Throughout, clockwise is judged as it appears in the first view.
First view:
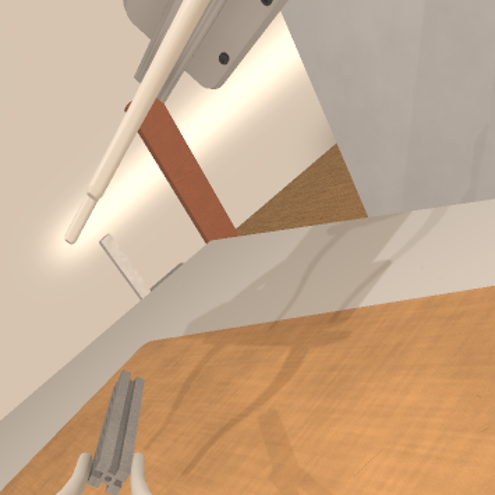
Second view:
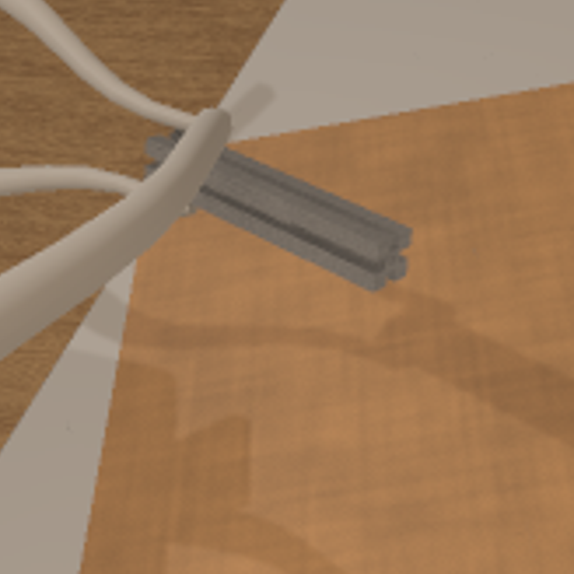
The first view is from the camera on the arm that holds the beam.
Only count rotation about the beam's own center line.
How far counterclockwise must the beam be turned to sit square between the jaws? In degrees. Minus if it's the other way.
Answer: 27
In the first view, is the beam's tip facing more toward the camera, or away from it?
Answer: away
